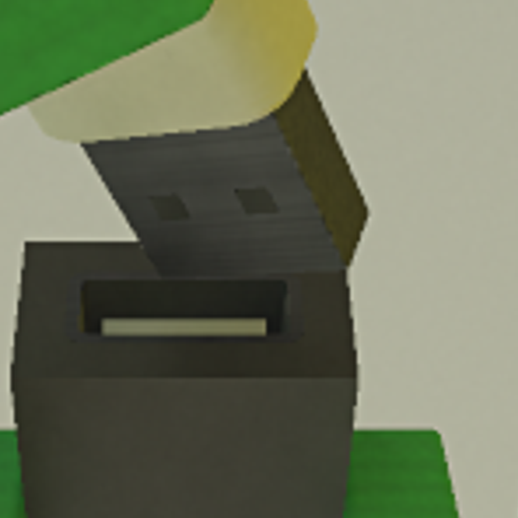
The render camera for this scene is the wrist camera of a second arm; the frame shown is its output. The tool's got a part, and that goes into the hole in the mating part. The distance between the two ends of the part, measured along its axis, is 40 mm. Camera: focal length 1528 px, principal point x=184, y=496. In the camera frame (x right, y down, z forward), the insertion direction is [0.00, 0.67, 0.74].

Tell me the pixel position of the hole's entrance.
x=184, y=306
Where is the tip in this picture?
x=264, y=248
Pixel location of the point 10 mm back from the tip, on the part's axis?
x=193, y=113
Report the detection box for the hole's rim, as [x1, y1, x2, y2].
[78, 280, 290, 334]
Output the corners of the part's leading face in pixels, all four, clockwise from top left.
x=185, y=225, x=372, y=212, x=350, y=273, x=160, y=282
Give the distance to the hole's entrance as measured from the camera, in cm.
9.0 cm
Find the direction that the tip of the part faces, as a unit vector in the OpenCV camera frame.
[0.40, 0.58, 0.71]
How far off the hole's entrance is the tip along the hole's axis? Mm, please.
5 mm
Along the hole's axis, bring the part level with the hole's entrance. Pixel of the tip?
x=261, y=309
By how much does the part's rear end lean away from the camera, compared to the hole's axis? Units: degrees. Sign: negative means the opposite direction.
-3
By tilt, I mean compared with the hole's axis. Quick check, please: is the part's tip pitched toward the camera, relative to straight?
No
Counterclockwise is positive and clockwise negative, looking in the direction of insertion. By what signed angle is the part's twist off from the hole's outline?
-21°
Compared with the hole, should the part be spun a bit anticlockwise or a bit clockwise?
anticlockwise
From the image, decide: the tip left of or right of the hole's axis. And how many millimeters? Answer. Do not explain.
Right, 4 mm
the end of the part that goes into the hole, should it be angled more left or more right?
left
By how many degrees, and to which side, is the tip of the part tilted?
24° to the right
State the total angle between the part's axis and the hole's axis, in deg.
24°
